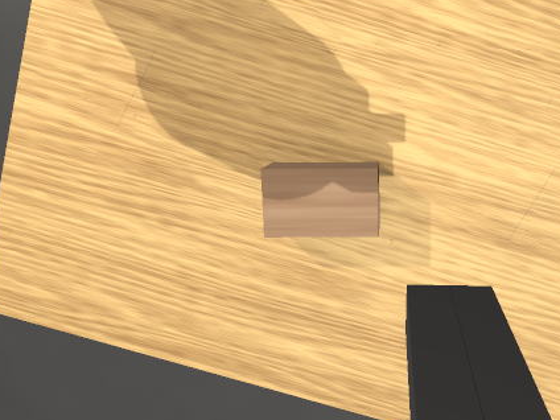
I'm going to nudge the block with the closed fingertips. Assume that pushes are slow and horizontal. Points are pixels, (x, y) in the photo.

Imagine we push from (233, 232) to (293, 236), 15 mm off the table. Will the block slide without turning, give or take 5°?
No.
